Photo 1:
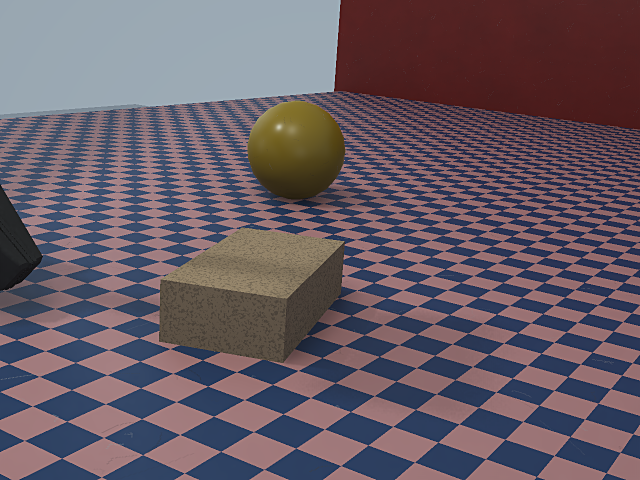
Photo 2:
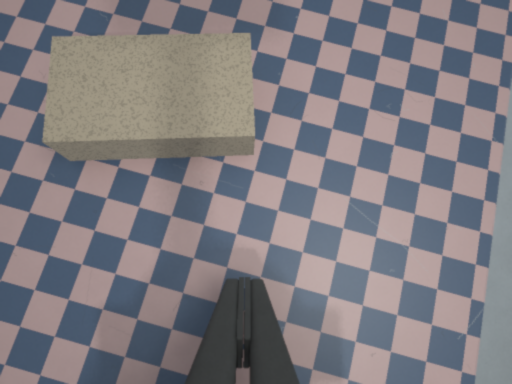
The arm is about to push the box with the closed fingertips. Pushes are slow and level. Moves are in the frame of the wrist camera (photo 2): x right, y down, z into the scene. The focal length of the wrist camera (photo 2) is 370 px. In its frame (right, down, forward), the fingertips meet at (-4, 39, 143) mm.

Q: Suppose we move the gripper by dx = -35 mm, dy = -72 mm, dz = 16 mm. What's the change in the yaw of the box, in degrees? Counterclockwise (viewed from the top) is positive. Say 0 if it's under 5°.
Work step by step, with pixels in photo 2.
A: The push goes from (244, 291) to (164, 115).
In photo 2, it goes mostly up.
The center of mass is at (157, 98).
The push's line passes through the center of mass.
Pushing up, through the center of mass, slides it with almost no turn.
Answer: 0

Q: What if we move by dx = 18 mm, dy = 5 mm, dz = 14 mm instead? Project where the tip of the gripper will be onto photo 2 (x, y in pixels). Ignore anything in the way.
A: (287, 295)

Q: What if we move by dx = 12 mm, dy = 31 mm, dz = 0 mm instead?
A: (275, 373)

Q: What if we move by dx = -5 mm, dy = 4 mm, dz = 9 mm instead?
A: (232, 295)
